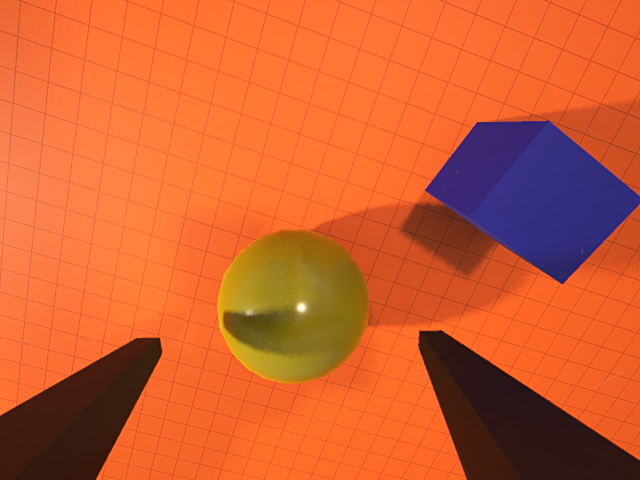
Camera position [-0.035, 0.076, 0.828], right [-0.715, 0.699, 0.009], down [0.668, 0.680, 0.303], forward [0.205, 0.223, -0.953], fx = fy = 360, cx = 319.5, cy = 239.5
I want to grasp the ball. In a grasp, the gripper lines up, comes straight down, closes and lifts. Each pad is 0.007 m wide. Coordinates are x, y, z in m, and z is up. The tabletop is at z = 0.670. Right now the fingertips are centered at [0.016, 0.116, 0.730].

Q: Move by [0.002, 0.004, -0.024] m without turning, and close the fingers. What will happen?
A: It's held firmly, and lifts cleanly.
